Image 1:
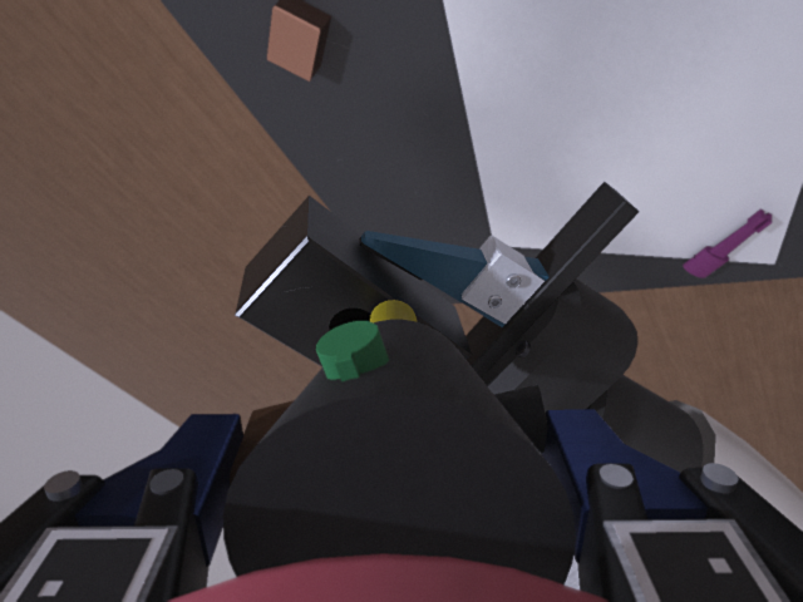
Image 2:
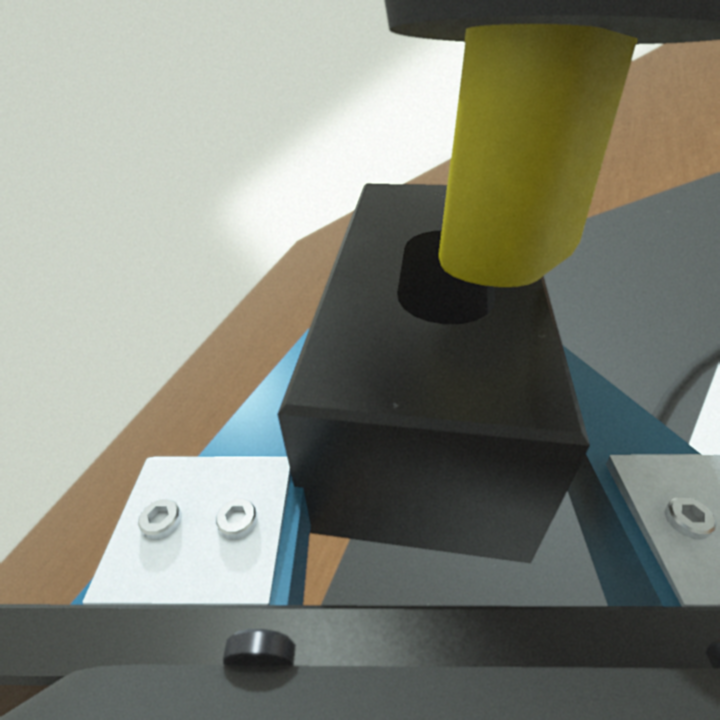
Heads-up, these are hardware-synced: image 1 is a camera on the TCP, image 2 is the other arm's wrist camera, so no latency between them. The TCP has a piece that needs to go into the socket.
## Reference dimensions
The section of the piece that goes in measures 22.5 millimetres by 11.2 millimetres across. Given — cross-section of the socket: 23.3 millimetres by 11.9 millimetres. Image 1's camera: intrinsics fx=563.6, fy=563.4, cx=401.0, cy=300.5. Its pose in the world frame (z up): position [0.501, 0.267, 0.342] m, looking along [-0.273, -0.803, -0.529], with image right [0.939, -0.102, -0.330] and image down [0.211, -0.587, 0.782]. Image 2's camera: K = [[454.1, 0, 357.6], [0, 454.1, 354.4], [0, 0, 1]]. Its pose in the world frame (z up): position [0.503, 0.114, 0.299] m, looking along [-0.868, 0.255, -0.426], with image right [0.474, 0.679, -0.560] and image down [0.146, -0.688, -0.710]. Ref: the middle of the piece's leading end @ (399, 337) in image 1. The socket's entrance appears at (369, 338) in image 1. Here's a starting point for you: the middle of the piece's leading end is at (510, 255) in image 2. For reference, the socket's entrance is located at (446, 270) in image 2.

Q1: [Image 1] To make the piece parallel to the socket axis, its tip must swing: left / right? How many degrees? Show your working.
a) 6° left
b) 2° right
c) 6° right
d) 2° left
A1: Tip at (399, 337)
50 mm back along its center line: (400, 482)
If it were straight, that would be at (432, 509)
The difference has a component of 27.6 px left
At about 5.74 px/mm, that's 27.6 / 5.74 = 4.8 mm
Its tail end leans asin(4.8 / 50) = 6° that way, so its tip points right
Answer: a
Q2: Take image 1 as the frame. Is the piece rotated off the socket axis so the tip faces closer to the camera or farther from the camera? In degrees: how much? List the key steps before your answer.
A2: Tip at (399, 337)
50 mm back along its center line: (400, 482)
If it were straight, that would be at (432, 509)
The difference has a component of 27.6 px closer to the camera
At about 3.6 px/mm, that's 27.6 / 3.6 = 7.7 mm
Its tail end leans asin(7.7 / 50) = 9° that way, so its tip points farther from the camera
Answer: Farther, 9°
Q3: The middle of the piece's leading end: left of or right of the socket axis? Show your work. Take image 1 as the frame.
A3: Tip at (399, 337), socket at (369, 338)
Gap along the axis ≈ 4.5 mm
Pushed straight in, it lands at (397, 327)
Its miss has a component of 29.5 px right
Scale that way ≈ 3.88 px/mm
Offset = 29.5 / 3.88 = 7.6 mm
Answer: Right
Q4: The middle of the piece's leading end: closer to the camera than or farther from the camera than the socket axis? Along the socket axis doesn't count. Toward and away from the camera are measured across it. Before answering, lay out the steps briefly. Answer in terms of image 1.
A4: Image 1: tip at (399, 337), socket at (369, 338)
Image 2: tip at (510, 255), socket at (446, 270)
Let g be the gap along the axis, d the offset away from image 1's camera, and s the offset to the right in image 1
s ≈ 7.6 mm
In image 1 it looks 0.8 mm out along the axis: 0.61 g + 0.79 d - 0.03 s = 0.8
In image 2 it looks 2.3 mm out along the axis: 0.86 g - 0.41 d - 0.32 s = 2.3
Solving: g = 4.5 mm, d = -2.2 mm
Answer: Closer
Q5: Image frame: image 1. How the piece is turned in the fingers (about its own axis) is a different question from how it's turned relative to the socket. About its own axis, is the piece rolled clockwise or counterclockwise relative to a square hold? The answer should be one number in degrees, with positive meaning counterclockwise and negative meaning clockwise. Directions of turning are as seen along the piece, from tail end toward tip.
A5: +15
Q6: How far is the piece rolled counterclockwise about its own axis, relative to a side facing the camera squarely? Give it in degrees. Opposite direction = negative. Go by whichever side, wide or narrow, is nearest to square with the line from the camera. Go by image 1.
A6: +16
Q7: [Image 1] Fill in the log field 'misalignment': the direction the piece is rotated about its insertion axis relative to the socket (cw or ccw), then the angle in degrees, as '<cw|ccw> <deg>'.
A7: cw 31
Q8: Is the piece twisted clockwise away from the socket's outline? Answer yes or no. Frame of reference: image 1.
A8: Yes
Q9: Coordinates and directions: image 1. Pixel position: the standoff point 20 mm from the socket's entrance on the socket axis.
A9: (375, 391)
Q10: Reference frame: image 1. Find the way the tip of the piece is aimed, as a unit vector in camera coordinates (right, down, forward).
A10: [-0.01, -0.44, 0.90]
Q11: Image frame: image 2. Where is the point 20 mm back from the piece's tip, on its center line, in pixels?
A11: (552, 52)
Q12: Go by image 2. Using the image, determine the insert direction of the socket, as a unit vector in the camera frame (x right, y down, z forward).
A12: [0.03, 0.75, 0.67]
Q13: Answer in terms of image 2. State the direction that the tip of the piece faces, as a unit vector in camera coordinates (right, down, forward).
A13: [-0.02, 0.85, 0.53]
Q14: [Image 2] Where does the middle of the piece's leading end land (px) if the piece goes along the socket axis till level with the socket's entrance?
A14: (503, 287)
